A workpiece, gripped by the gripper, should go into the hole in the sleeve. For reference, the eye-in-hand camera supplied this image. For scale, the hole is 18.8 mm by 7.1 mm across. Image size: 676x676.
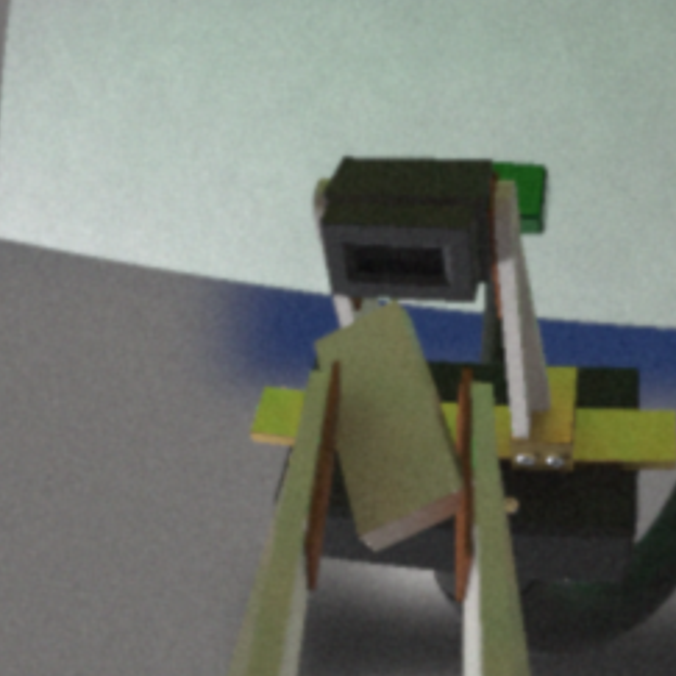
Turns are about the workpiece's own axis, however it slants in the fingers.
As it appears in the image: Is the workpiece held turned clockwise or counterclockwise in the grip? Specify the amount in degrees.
30.8 degrees counterclockwise

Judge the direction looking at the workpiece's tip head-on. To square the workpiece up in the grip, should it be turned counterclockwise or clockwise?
Counterclockwise

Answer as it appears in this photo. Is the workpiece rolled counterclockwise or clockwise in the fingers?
Counterclockwise
